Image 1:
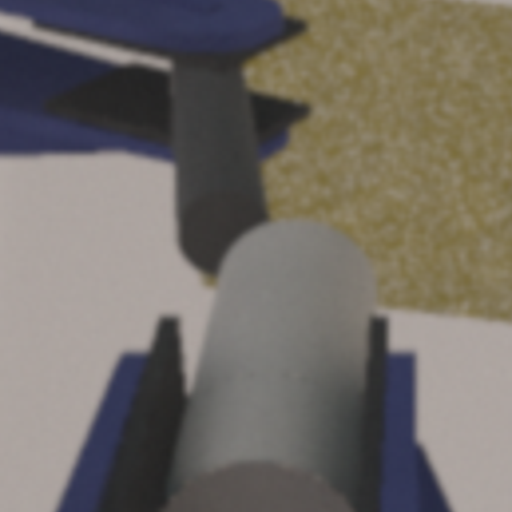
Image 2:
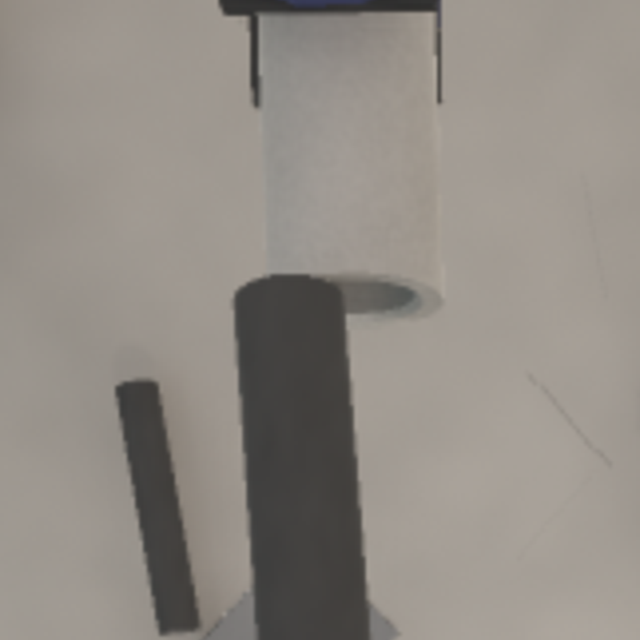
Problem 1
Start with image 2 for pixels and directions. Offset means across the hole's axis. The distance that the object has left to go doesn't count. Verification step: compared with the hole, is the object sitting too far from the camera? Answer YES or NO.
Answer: NO
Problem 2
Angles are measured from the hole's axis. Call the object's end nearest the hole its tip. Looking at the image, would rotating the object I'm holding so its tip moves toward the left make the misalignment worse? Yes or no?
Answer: Yes
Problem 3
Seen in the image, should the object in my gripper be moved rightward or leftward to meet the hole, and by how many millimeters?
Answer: Rightward, 5.8 mm
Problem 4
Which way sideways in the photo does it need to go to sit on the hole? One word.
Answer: right
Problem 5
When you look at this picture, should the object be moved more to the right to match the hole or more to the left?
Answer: right
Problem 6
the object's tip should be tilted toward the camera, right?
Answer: yes
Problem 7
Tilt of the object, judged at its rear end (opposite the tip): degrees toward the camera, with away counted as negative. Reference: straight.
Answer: 9.4°
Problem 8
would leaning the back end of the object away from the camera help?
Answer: yes
